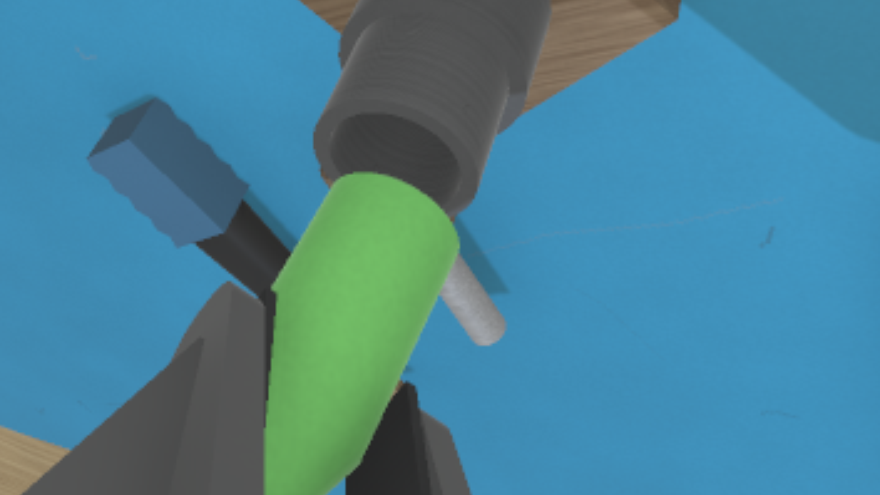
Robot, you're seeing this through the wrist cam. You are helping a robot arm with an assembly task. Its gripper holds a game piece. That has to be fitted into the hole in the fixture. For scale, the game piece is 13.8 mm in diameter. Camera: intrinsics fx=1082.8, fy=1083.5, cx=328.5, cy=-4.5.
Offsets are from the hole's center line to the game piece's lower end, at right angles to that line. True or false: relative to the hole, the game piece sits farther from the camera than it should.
False
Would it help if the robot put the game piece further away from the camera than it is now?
Yes
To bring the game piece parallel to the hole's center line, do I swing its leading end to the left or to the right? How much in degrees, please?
Left, 5.7°
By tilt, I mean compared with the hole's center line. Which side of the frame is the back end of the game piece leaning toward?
Left
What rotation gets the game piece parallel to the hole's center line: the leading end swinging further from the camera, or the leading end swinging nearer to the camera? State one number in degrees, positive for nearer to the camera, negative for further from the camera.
-3.6
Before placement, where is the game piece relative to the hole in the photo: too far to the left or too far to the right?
It's too far to the right.
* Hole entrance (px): (393, 163)
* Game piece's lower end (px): (395, 218)
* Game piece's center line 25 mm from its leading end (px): (273, 446)
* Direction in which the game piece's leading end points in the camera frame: [0.44, -0.62, 0.65]
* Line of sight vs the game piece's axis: 57.5°
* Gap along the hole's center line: 8.0 mm
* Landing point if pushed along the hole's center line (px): (417, 159)
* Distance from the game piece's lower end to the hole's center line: 2.9 mm
